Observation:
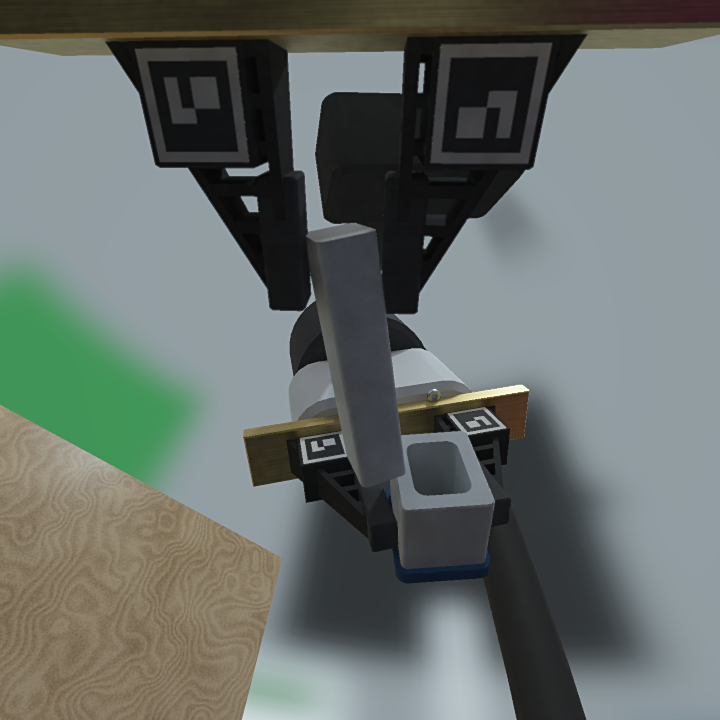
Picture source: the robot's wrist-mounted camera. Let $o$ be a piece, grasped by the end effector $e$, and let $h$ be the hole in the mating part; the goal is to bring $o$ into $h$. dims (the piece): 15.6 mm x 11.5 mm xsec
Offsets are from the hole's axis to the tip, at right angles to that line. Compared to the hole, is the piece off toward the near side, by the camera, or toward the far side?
Toward the near side, 3.3 mm.
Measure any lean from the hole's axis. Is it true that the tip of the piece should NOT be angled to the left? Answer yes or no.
no
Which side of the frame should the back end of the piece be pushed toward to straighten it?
Right
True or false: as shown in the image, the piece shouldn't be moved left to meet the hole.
True
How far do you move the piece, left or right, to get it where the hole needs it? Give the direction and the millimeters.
16.0 mm right
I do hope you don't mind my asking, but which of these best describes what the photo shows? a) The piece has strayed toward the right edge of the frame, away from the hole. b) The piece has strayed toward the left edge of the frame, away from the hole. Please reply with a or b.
b
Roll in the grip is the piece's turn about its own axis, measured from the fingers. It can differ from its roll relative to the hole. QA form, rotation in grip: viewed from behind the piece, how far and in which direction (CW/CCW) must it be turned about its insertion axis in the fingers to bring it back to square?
21° CW
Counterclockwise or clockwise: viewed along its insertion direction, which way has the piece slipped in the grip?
It has slipped counterclockwise in the grip.
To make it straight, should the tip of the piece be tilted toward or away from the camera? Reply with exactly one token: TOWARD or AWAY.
AWAY
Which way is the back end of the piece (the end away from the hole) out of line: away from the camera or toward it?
Away from the camera
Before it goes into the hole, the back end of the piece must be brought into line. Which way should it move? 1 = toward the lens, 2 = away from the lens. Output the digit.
1
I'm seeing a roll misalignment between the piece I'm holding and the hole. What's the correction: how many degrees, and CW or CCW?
16° CW
